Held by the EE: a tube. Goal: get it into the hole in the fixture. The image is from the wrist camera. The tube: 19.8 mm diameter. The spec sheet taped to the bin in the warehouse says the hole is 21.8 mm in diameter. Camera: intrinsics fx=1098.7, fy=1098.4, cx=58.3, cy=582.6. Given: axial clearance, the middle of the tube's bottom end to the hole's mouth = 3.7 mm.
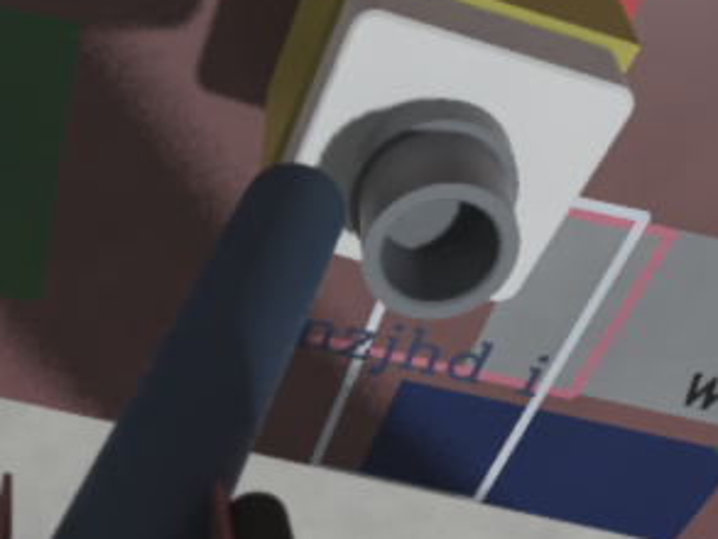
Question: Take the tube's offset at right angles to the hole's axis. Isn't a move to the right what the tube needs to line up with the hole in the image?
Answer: Yes
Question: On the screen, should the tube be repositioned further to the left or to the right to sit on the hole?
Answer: It should be repositioned further to the right.
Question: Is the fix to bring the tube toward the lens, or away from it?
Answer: Away from the lens, 14 mm.
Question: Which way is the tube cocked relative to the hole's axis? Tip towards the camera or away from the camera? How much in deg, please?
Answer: away, 3°
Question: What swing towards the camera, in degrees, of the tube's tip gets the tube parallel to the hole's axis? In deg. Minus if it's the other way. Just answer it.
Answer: +3
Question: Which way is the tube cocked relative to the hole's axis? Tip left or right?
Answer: right
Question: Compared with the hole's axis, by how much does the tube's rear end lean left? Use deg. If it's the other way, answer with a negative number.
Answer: +11
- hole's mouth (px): (439, 254)
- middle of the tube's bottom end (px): (292, 213)
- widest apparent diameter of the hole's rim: 122 px
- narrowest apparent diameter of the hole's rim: 98 px
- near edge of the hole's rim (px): (439, 202)
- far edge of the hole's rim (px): (438, 303)
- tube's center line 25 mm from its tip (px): (259, 281)
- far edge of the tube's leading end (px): (296, 261)
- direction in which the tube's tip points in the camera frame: [0.36, -0.68, 0.63]
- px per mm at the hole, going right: 5.5
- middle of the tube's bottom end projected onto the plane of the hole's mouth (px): (293, 203)
